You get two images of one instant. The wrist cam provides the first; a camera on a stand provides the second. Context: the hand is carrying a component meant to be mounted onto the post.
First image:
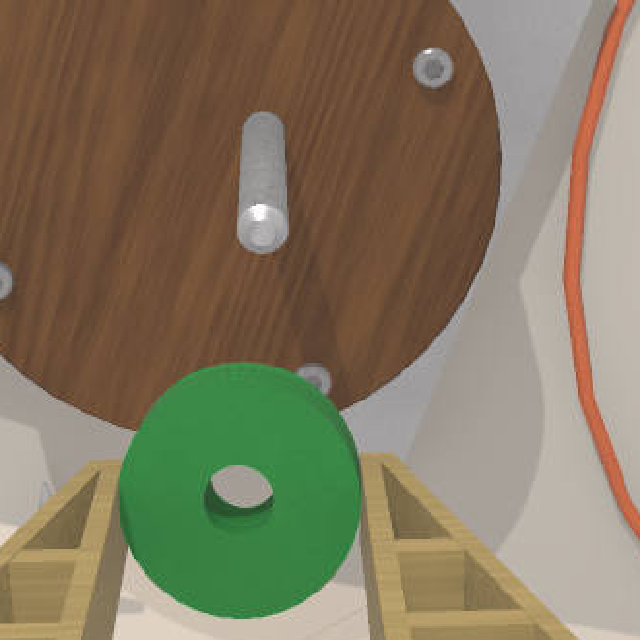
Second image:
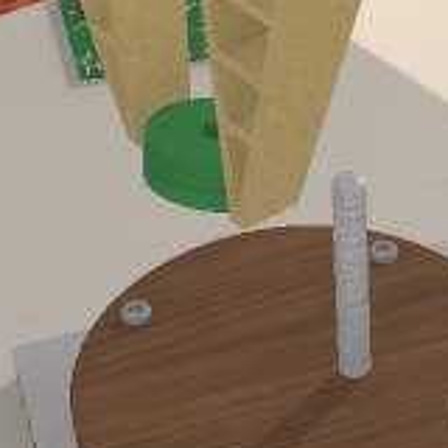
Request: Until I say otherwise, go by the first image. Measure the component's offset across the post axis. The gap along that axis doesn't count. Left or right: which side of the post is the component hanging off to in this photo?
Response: left

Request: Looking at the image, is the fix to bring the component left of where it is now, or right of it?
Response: The fix is to bring it right.

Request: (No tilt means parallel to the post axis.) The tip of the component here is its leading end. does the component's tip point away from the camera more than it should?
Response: yes

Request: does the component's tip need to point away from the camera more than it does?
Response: no

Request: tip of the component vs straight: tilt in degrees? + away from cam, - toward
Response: +10°

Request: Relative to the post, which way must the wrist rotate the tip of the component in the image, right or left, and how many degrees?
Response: Left, 4 degrees

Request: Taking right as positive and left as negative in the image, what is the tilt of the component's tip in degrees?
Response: 4°

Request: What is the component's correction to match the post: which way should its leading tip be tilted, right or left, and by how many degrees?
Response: Left, 4 degrees

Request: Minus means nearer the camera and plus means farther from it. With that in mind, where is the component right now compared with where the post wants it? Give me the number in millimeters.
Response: +27 mm

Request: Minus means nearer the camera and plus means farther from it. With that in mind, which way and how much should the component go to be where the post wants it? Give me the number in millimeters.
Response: -27 mm

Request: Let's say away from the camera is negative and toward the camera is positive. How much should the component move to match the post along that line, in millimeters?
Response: +27 mm
